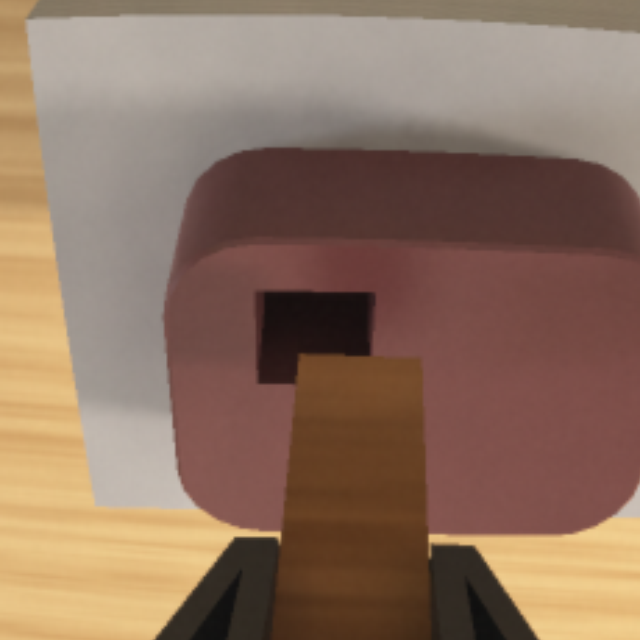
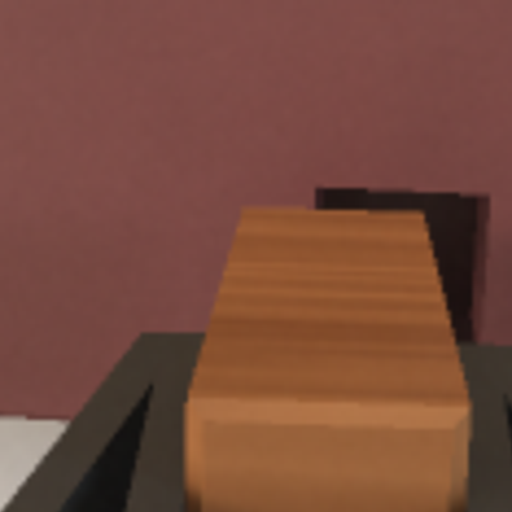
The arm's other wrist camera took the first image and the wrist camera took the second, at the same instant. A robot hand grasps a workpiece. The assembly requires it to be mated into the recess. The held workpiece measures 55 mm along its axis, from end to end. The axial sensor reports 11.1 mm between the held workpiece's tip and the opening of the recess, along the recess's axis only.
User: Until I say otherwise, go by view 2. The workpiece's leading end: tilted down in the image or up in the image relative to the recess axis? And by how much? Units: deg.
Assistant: 1° up
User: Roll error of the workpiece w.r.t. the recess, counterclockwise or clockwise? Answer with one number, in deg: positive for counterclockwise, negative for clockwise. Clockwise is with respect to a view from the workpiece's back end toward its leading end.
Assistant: 0
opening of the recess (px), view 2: (399, 276)
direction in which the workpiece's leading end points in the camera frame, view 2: [0.02, -0.18, 0.98]
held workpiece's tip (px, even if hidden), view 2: (330, 294)
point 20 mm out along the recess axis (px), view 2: (399, 328)
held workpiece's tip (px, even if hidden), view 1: (358, 398)
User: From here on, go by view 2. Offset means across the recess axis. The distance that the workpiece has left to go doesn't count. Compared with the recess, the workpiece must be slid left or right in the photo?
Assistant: Right
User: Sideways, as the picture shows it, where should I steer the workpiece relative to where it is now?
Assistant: Further right
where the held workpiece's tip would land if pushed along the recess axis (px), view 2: (334, 268)
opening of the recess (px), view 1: (314, 339)
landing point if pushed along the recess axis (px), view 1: (358, 343)
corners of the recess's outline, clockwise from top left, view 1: (254, 290), (375, 292), (370, 386), (257, 383)
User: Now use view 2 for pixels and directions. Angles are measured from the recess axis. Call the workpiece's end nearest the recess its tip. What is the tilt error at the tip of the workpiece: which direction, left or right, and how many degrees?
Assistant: Left, 2°
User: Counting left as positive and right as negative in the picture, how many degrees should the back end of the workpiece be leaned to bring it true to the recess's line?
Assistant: 2°
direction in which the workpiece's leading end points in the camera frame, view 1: [0.03, -0.66, 0.75]
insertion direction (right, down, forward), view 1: [0.00, -0.68, 0.73]
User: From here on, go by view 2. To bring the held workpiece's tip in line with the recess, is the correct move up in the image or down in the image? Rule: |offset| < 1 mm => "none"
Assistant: none
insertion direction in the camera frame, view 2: [0.05, -0.16, 0.99]
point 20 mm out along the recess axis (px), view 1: (310, 445)
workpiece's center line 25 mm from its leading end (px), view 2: (328, 379)
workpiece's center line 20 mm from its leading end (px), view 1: (355, 515)
